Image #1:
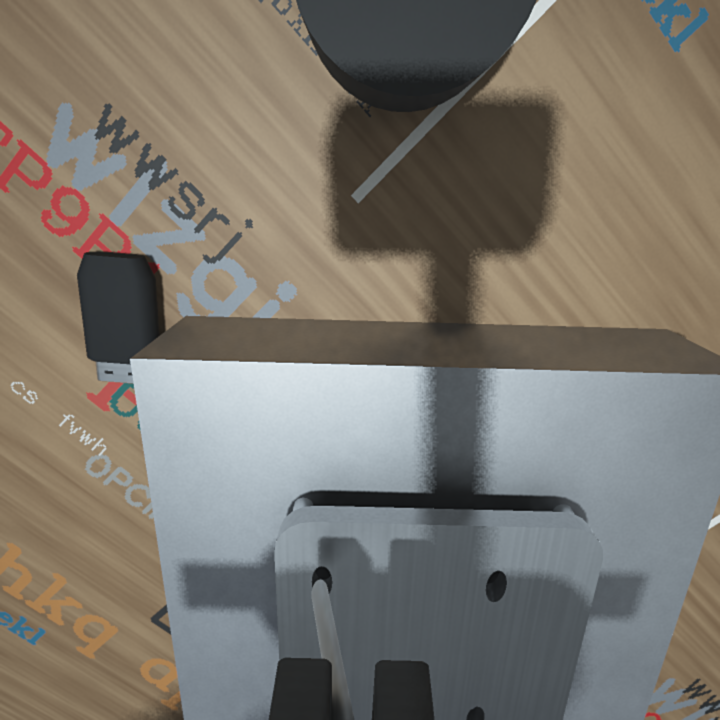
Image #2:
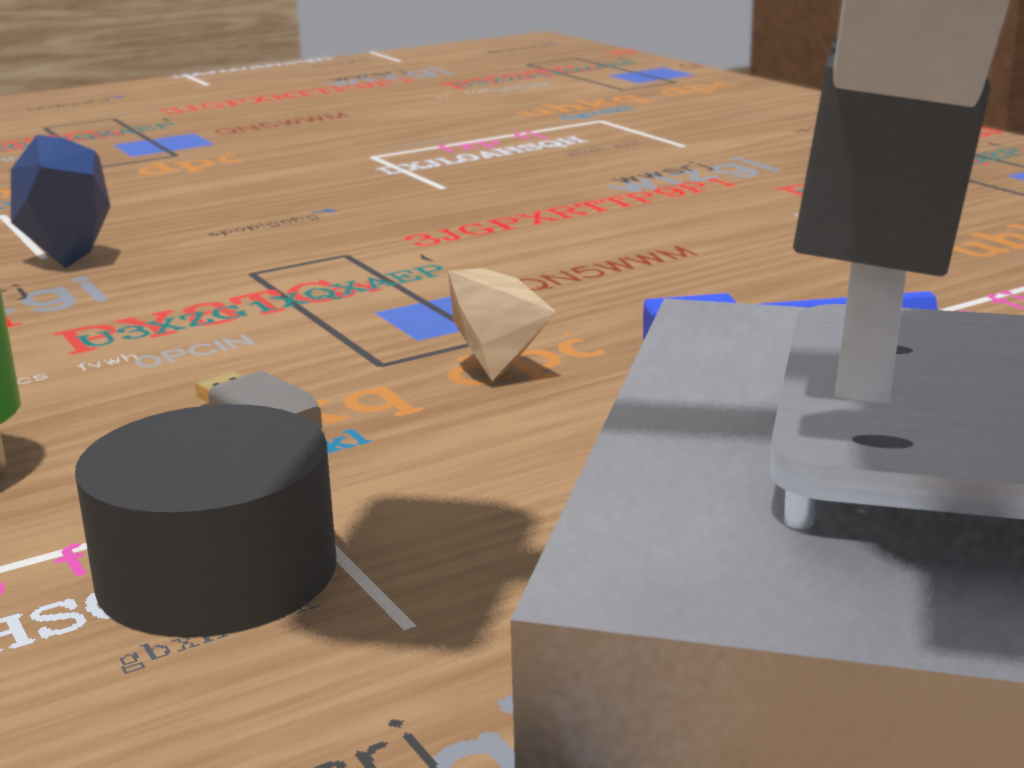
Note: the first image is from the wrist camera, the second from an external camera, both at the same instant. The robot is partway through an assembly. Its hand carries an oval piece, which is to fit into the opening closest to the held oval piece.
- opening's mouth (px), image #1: (322, 582)
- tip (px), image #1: (319, 594)
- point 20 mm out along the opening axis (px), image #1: (314, 655)
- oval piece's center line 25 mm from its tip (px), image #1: (339, 703)
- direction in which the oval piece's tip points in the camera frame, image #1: [-0.23, -0.39, 0.89]
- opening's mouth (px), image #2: (882, 441)
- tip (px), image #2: (862, 398)
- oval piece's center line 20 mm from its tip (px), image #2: (877, 277)
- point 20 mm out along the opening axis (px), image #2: (892, 328)
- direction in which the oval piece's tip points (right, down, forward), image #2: [-0.08, 0.98, 0.18]
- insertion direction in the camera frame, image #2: [0.02, 0.92, 0.39]
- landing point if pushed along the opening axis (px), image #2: (858, 439)
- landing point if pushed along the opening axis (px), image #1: (322, 570)
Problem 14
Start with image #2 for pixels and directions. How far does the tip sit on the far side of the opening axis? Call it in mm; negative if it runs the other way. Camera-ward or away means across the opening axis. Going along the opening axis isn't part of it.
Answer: 0.1
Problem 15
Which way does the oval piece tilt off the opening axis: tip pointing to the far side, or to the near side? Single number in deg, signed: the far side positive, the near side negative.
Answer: -13
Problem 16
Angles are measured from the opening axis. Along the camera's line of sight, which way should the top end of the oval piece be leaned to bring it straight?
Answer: Toward the camera
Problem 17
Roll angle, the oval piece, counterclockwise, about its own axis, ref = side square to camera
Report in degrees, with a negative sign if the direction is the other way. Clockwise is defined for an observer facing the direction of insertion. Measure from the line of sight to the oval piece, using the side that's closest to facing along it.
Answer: 1
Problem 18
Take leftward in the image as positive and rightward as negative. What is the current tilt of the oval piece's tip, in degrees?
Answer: 2°
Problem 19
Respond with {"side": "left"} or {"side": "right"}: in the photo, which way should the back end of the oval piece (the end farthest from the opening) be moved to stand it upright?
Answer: {"side": "left"}
